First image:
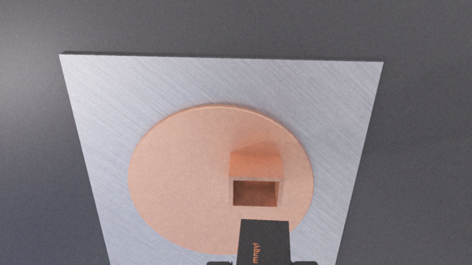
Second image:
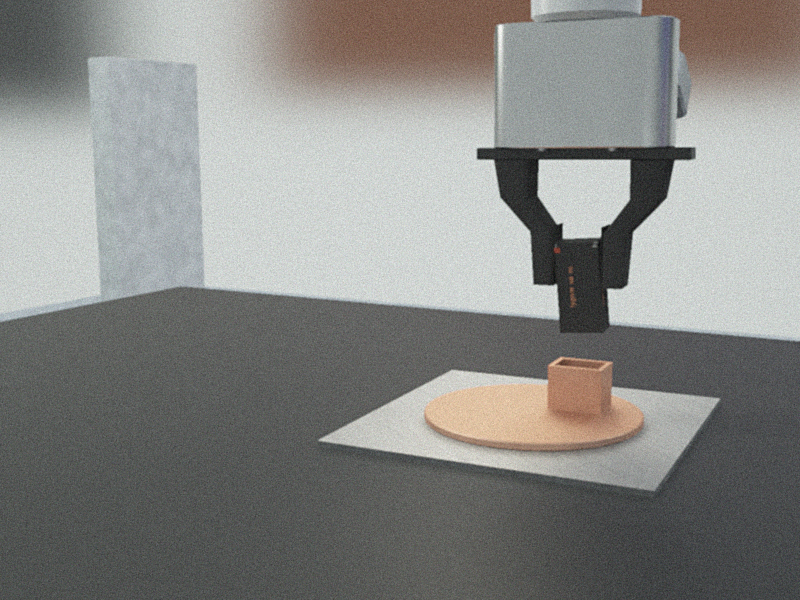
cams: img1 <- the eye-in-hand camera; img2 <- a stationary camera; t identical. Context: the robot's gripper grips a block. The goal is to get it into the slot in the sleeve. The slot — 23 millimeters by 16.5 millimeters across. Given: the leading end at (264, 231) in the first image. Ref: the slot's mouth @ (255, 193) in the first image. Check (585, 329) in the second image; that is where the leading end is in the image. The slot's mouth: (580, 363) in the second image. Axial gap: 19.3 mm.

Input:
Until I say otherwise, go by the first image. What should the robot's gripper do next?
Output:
Tilt the block's tail end 4° right and 3° to the near side, pivoting on its leading end. Twist it 3° clockwise, as seen from its tail end. Shift the block 3 mm left and 7 mm to the near side. Then slide it straight in.
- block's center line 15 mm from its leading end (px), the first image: (263, 258)
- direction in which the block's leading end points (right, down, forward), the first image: [0.09, -0.53, 0.84]
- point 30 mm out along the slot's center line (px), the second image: (581, 306)
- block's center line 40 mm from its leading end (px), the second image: (579, 250)
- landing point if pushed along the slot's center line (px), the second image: (584, 367)
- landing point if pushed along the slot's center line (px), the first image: (262, 203)
